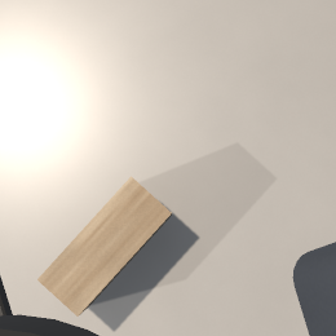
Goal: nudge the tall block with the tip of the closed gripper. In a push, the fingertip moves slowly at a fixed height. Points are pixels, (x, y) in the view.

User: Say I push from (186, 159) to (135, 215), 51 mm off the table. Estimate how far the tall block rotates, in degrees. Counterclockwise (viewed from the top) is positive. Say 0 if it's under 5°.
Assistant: 0
